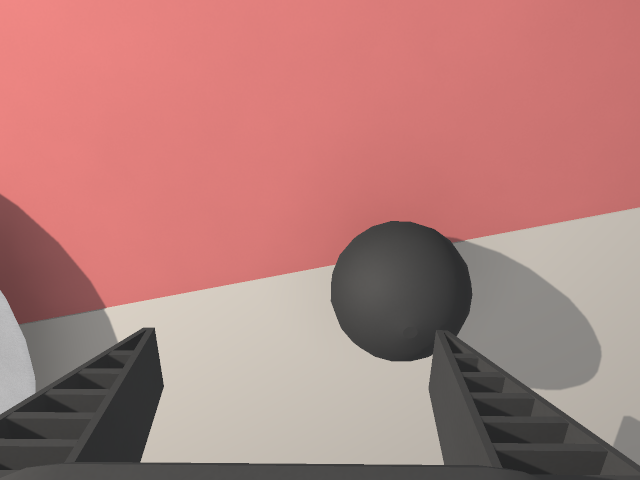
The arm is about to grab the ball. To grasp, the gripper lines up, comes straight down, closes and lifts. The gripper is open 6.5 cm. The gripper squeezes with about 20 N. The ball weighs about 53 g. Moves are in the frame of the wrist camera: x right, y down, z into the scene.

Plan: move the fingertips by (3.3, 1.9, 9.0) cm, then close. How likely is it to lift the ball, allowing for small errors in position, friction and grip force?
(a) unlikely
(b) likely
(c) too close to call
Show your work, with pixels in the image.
Open fingertips: (307, 355) and (467, 356)
Their height above the table: 3.6 cm
Way in: clear.
The fingers overlap it by 1.3 cm from their tips.
They meet a corner or a slope.
That's too steep for friction to hold.
Answer: a

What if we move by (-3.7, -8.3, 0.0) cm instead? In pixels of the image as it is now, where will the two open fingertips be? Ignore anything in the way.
(4, 7) and (276, 10)
